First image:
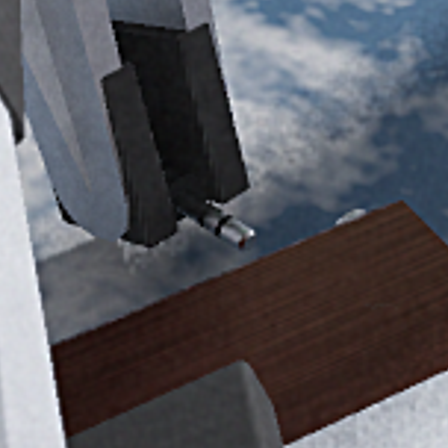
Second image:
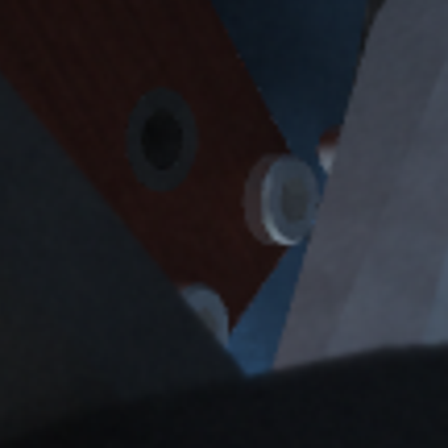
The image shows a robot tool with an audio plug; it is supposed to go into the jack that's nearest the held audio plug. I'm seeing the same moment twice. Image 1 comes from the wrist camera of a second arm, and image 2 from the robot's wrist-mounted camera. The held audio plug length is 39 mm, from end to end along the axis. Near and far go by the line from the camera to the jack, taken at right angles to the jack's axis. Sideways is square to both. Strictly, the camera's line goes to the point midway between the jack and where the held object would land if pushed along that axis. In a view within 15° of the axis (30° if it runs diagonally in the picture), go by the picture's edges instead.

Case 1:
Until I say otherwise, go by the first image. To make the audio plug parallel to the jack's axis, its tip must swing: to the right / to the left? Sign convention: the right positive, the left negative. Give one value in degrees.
-13
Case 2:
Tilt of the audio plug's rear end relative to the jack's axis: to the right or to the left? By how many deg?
Left, 13°
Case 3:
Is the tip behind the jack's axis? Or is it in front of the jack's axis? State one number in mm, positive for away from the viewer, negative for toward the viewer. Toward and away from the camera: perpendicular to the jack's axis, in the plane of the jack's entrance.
2.1
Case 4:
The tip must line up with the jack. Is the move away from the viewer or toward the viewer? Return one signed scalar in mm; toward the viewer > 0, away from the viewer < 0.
2.1
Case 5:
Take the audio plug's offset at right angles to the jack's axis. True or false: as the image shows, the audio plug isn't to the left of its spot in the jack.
True
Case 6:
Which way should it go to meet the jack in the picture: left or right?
Left
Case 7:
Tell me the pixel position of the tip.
[249, 243]
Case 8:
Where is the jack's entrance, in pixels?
[285, 298]
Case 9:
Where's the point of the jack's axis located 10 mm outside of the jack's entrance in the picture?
[244, 251]
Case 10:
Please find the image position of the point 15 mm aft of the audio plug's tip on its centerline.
[176, 195]
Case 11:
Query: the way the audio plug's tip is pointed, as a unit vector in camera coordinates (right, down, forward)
[0.65, 0.47, -0.60]
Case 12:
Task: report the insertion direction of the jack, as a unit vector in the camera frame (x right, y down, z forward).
[0.49, 0.63, -0.61]
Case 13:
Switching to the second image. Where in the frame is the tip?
[330, 155]
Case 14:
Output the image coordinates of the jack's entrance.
[161, 139]
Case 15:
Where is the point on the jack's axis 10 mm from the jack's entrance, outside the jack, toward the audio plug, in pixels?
[284, 139]
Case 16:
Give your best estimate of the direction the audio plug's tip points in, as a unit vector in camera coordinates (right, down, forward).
[-0.84, 0.24, 0.48]
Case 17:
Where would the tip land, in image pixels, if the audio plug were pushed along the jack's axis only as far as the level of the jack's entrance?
[185, 154]
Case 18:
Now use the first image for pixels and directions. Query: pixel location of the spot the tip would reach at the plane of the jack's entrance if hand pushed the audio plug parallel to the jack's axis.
[298, 297]
